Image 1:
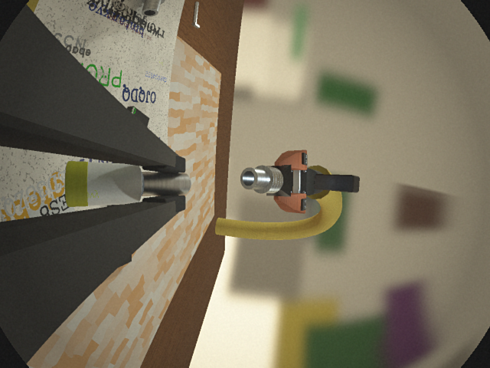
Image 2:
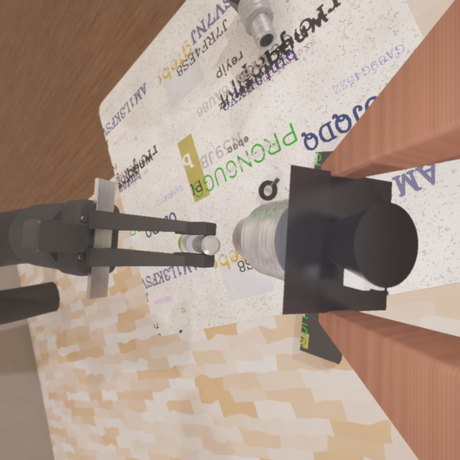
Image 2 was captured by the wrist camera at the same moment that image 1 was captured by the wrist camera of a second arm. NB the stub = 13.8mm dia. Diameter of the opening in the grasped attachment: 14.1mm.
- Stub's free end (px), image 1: (187, 183)
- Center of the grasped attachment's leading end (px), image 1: (248, 178)
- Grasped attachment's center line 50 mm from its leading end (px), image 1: (275, 180)
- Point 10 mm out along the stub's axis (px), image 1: (199, 183)
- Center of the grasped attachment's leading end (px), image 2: (252, 237)
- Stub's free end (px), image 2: (211, 245)
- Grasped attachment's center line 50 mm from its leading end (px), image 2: (323, 241)
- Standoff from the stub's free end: 65.8 mm
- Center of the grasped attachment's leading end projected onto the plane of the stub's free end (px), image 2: (212, 237)
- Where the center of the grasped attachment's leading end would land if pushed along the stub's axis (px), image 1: (187, 176)

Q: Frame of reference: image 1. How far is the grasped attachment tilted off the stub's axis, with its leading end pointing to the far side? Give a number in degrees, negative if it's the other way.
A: 0.9
